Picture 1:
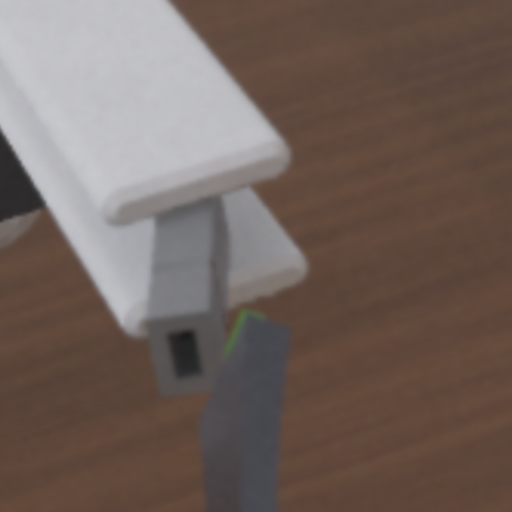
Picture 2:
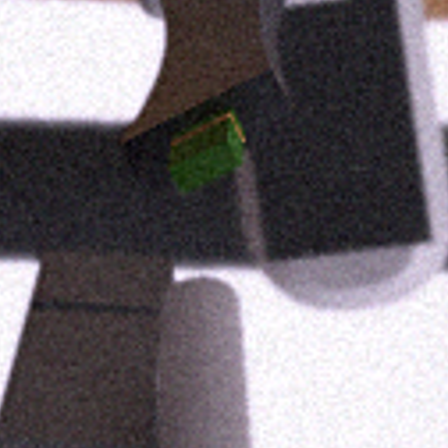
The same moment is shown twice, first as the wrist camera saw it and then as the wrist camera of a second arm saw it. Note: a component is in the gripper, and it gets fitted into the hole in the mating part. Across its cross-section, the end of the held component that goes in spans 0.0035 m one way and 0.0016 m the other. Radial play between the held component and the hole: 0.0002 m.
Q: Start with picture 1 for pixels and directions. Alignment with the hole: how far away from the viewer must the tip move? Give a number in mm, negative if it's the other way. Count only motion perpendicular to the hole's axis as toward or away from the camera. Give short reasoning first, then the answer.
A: Picture 1: tip at (245, 331), hole at (185, 354)
Picture 2: tip at (204, 167), hole at (107, 301)
Let g be the gap along the axis, d the offset away from picture 1's camera, and s the offset to the right in picture 1
s ≈ 4.3 mm
In picture 1 it looks -1.8 mm out along the axis: 0.52 g + 0.85 d - 0.02 s = -1.8
In picture 2 it looks 3.5 mm across the axis (right is positive): -0.93 d - 0.36 s = 3.5
Solving: g = 5.6 mm, d = -5.4 mm
Final answer: 5.4

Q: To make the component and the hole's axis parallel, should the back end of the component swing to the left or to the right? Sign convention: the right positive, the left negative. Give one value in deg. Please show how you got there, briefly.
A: Tip at (245, 331)
10 mm back along its center line: (243, 408)
If it were straight, that would be at (243, 408)
The difference has a component of 0.0 px to the left
At about 14.96 px/mm, that's 0.0 / 14.96 = 0.0 mm
Its back end leans asin(0.0 / 10) = 0° that way
Final answer: 0

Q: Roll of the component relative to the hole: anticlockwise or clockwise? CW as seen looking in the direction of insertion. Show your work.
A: Across its tip, its midline runs from (234, 328) to (256, 335)
Matched to the hole, that would run from (234, 333) to (256, 329)
So it's rolled about 30° clockwise
Final answer: Clockwise
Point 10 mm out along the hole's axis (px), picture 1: (180, 429)
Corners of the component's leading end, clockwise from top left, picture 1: (243, 307), (264, 314), (247, 355), (226, 348)
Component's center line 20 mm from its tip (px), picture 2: (217, 61)
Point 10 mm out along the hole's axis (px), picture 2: (120, 234)
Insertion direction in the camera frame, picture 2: [-0.08, 0.07, -0.99]
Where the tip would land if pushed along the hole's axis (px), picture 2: (200, 202)
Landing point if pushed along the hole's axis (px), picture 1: (246, 292)

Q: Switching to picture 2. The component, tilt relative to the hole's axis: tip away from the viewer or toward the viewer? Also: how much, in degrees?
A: 0°

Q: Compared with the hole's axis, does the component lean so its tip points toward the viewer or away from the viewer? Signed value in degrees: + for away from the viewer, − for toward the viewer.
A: 0
